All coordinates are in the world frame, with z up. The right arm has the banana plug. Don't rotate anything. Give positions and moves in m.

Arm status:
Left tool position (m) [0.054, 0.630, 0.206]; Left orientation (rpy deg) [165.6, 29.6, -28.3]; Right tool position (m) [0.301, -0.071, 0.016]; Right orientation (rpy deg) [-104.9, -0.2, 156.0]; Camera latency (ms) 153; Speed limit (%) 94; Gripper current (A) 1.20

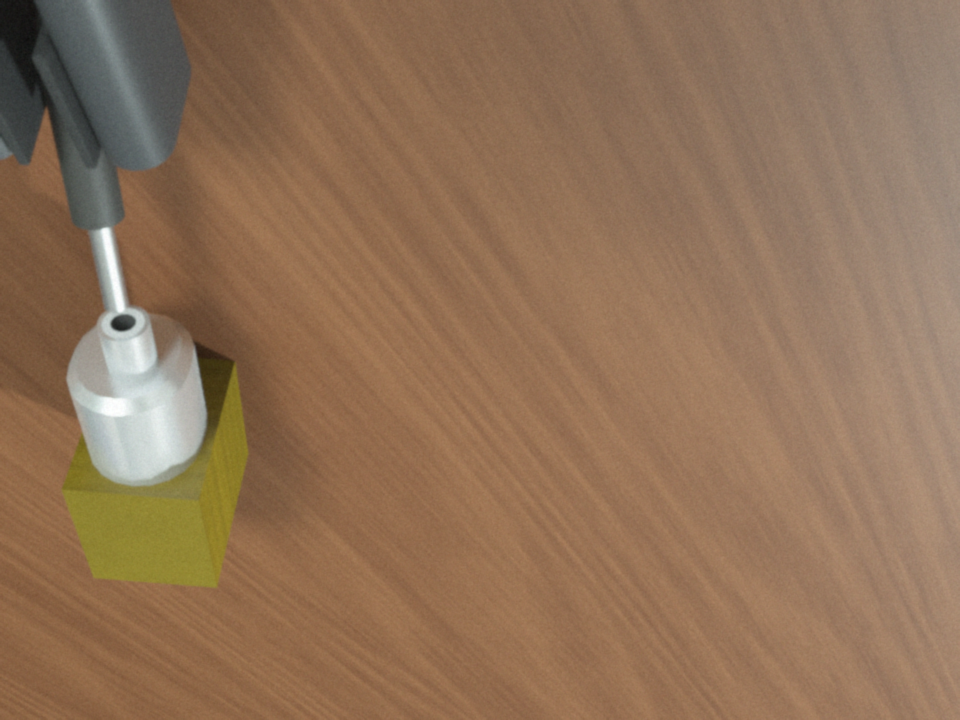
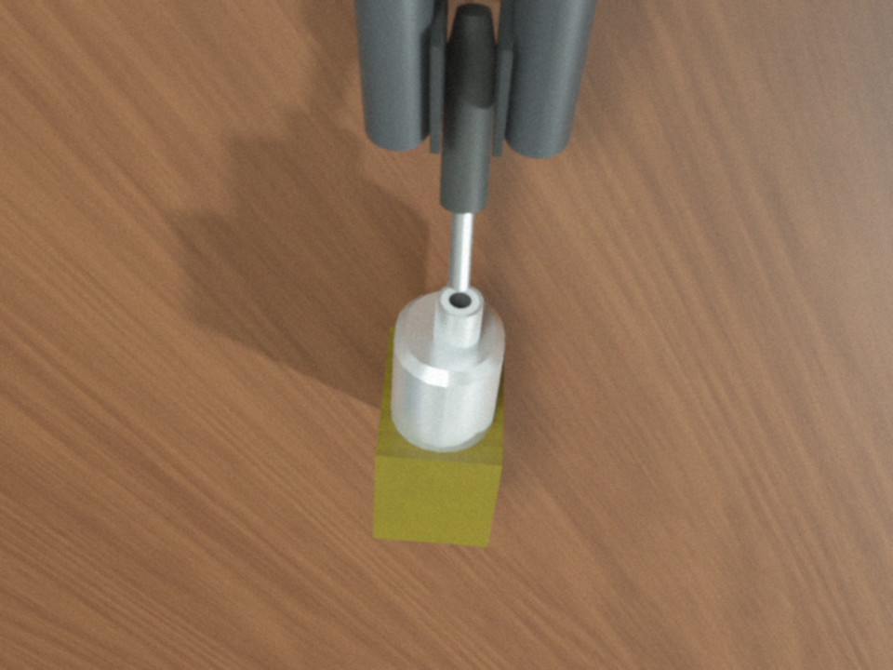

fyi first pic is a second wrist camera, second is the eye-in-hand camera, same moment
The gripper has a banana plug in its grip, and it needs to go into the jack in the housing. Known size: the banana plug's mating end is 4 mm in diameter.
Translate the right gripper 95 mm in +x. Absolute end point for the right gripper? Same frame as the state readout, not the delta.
[0.396, -0.071, 0.016]
